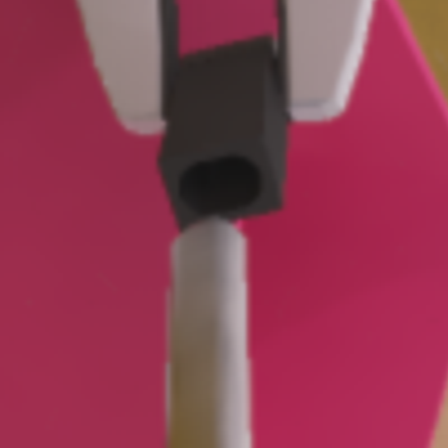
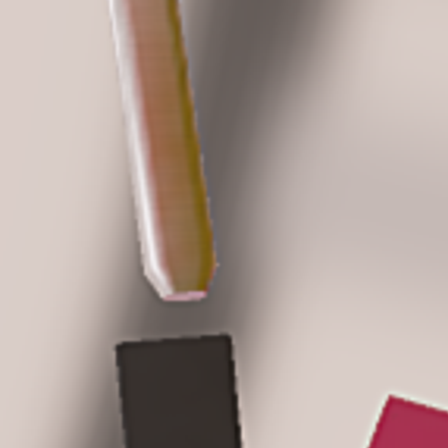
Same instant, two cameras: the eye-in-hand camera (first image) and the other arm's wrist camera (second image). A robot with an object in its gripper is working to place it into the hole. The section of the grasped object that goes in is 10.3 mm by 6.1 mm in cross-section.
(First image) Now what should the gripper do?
Swing the object's back end 5 degrees left and 5 degrees closer to the camera, pivoting on its leading end. Roll it 7 degrees clockwise, as seen from its back end. Shift the object 0.9 mm right and 4.0 mm closer to the camera. Then push it straight in.
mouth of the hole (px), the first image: (220, 185)
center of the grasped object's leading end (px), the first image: (207, 232)
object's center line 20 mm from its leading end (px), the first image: (206, 313)
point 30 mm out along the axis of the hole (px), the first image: (206, 283)
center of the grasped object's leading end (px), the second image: (184, 296)
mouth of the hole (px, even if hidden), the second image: (172, 344)
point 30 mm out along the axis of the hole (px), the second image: (151, 124)
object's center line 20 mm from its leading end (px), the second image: (165, 159)
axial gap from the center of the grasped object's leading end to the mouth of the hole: 7.0 mm
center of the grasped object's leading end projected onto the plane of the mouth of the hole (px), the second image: (189, 346)
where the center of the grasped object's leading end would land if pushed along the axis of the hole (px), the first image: (210, 211)
